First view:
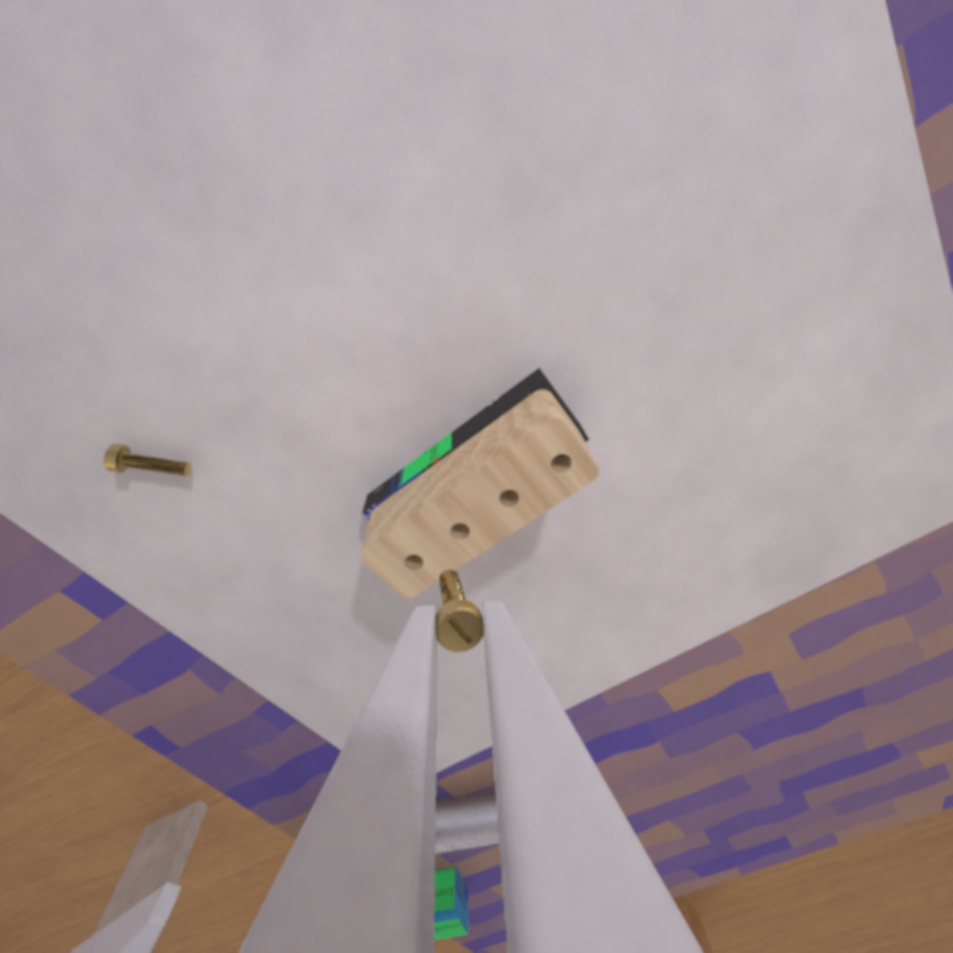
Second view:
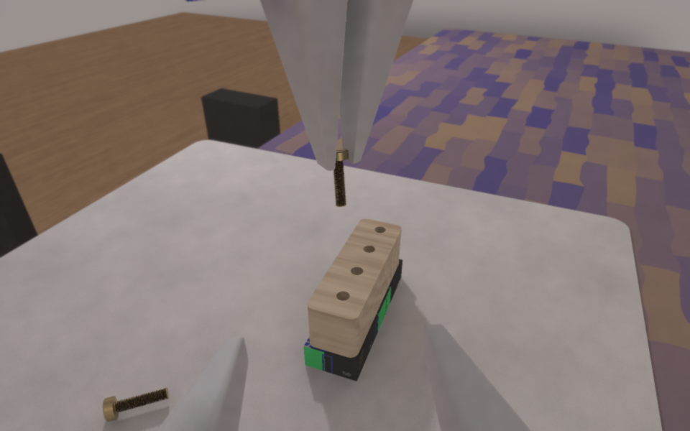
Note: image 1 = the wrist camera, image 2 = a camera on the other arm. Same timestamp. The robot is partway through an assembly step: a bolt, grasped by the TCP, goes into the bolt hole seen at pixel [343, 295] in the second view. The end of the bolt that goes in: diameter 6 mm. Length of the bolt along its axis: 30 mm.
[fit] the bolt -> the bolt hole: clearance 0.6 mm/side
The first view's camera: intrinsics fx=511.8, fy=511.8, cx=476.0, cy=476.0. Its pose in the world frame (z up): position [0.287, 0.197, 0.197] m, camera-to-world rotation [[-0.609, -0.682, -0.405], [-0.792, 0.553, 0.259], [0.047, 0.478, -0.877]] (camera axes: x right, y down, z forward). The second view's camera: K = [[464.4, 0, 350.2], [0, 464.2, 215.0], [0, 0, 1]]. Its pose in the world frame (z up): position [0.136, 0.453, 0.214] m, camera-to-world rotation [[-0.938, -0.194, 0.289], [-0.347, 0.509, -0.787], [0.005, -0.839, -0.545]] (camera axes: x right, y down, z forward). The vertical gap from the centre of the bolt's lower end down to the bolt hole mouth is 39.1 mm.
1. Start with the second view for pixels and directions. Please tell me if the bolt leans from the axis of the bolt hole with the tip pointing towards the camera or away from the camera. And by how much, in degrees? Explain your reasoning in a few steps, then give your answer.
Tip at (341, 205)
20 mm back along its center line: (338, 168)
If it were straight, that would be at (340, 172)
The difference has a component of 5.1 px away from the camera
At about 0.9 px/mm, that's 5.1 / 0.9 = 5.7 mm
Its rear end leans asin(5.7 / 20) = 17° that way, so its tip points towards the camera
Answer: 17° towards

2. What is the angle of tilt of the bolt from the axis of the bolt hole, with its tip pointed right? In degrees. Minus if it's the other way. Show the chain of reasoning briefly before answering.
Tip at (341, 205)
20 mm back along its center line: (338, 168)
If it were straight, that would be at (340, 172)
The difference has a component of 2.4 px left
At about 1.94 px/mm, that's 2.4 / 1.94 = 1.2 mm
Its rear end leans asin(1.2 / 20) = 3° that way, so its tip points right
Answer: 3

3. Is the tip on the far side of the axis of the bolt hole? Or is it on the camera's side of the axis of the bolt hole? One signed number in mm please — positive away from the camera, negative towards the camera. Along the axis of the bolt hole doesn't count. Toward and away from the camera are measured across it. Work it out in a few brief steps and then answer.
The second view: tip at (341, 205), bolt hole at (343, 295)
The first view: tip at (449, 578), bolt hole at (413, 562)
Let g be the gap along the axis, d the offset away from the second view's camera, and s the offset to the right in the second view
s ≈ -0.8 mm
In the second view it looks 47.7 mm out along the axis: 0.73 g + 0.68 d = 47.7
In the first view it looks 3.7 mm out along the axis: 0.62 g - 0.72 d + 0.31 s = 3.7
Solving: g = 39.1 mm, d = 28.2 mm
Answer: 28.2

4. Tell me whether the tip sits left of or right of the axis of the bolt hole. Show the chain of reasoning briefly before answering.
Tip at (341, 205), bolt hole at (343, 295)
Gap along the axis ≈ 39.1 mm
Pushed straight in, it lands at (341, 262)
Its miss has a component of 1.4 px left
Scale that way ≈ 1.8 px/mm
Offset = 1.4 / 1.8 = 0.8 mm
Answer: Left
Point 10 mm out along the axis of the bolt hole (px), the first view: (412, 579)
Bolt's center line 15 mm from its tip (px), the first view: (454, 602)
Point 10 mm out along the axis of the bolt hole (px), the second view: (343, 281)
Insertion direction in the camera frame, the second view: [-0.01, 0.84, 0.54]
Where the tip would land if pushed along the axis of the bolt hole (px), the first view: (449, 505)
